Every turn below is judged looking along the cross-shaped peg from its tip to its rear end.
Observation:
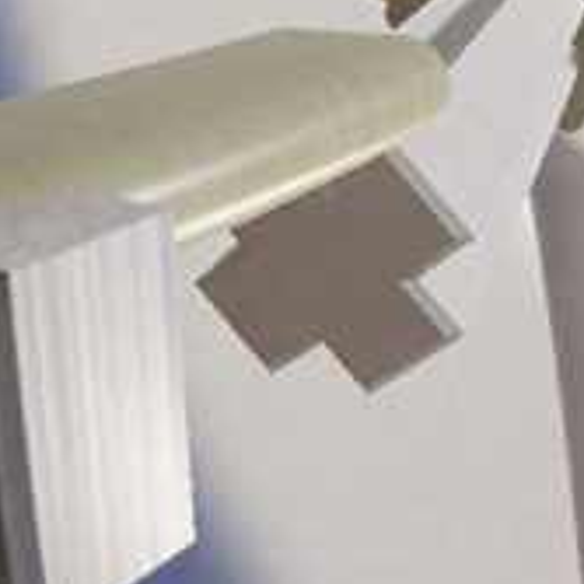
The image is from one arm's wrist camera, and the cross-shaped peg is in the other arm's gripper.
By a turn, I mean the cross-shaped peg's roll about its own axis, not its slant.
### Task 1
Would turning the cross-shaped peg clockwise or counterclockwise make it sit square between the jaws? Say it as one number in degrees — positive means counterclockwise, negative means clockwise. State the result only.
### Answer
19
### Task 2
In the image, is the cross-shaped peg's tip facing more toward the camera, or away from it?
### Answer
toward
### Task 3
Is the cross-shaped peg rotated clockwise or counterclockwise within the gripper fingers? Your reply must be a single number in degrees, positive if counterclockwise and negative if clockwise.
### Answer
-19
